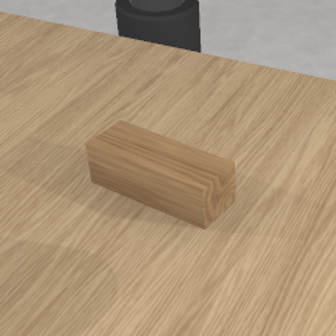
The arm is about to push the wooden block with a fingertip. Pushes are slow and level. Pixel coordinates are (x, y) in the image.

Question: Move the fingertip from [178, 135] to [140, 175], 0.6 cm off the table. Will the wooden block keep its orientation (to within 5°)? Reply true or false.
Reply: false
